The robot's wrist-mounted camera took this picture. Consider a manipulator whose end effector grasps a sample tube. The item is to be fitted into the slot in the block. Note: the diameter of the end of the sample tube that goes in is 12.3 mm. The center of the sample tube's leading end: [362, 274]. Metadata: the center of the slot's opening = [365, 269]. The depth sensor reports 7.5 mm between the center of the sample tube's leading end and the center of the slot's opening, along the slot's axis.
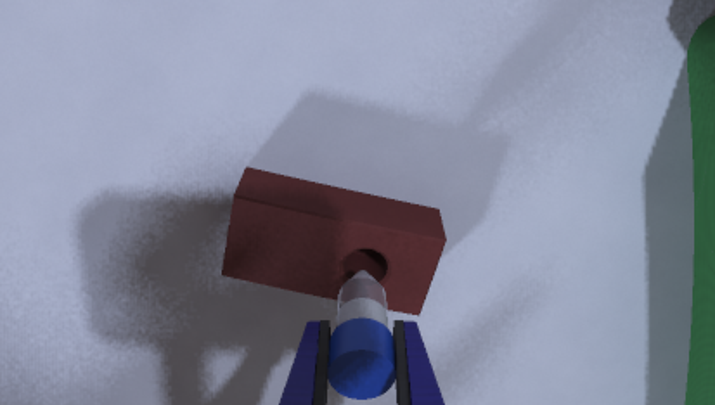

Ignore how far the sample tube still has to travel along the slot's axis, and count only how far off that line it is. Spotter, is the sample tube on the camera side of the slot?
Yes

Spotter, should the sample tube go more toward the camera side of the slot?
No

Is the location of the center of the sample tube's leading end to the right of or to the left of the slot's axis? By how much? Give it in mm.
left, 0.8 mm

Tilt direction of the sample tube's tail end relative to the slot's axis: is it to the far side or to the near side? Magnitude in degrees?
near side, 2°
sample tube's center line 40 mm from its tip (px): [361, 370]
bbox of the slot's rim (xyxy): [343, 251, 387, 287]
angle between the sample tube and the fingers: 2°
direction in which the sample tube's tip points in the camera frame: [0.01, -0.33, 0.94]
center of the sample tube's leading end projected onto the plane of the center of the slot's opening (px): [362, 260]
